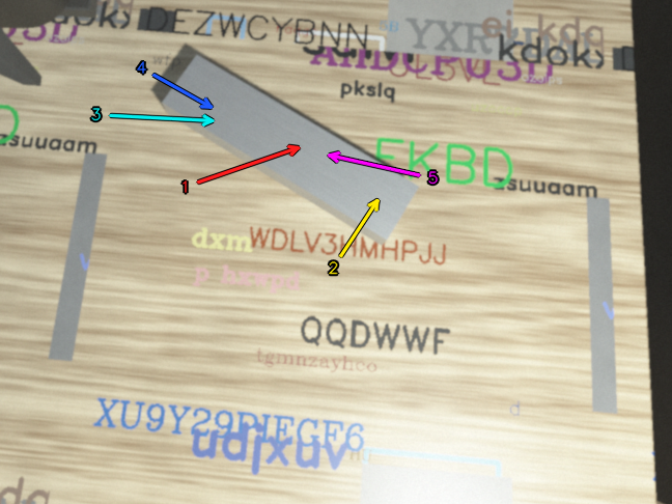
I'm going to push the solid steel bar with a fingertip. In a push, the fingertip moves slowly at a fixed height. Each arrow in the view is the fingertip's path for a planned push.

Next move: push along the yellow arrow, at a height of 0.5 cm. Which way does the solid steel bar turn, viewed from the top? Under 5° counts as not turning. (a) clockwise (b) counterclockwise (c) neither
b

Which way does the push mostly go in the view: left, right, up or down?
up

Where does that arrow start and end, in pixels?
From (340, 255) to (377, 200)
